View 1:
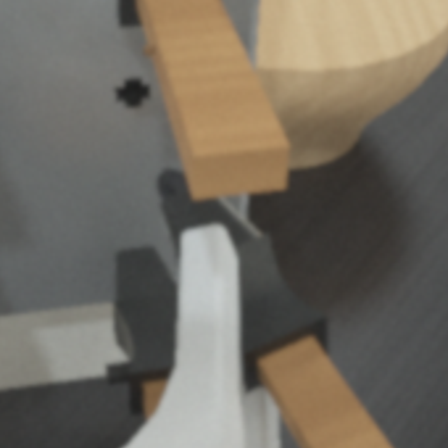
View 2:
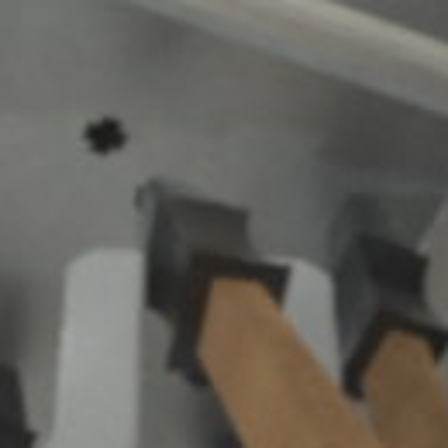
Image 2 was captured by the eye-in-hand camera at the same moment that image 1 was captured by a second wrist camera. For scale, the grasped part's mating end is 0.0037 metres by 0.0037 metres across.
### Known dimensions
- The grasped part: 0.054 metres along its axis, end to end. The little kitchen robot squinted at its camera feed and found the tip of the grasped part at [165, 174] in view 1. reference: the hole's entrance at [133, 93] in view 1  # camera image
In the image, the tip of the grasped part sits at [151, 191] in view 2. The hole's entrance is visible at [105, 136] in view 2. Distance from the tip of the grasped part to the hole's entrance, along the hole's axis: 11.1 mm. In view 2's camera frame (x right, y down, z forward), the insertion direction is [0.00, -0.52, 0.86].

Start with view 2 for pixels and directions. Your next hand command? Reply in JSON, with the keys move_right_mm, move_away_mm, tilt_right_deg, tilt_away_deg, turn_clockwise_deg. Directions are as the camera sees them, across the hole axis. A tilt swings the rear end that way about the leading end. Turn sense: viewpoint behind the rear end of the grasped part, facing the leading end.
{"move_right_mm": -4.1, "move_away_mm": 0.3, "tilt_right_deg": -10, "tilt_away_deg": 11, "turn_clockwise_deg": 9}
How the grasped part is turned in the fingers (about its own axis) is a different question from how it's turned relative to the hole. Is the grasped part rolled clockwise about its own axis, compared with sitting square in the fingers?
Yes
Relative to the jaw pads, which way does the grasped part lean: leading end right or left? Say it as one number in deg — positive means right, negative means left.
-11
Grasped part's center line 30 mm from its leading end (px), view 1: [296, 373]
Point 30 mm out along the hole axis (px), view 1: [182, 265]
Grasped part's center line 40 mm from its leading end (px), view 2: [275, 394]
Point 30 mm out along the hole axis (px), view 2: [105, 319]
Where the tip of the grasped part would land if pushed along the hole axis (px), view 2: [148, 132]
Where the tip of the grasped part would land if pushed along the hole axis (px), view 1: [149, 117]
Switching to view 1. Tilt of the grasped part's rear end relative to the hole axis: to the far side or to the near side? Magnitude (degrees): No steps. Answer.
Far side, 8°
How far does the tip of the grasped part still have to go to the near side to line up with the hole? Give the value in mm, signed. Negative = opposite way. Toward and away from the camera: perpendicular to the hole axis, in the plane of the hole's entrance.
4.0
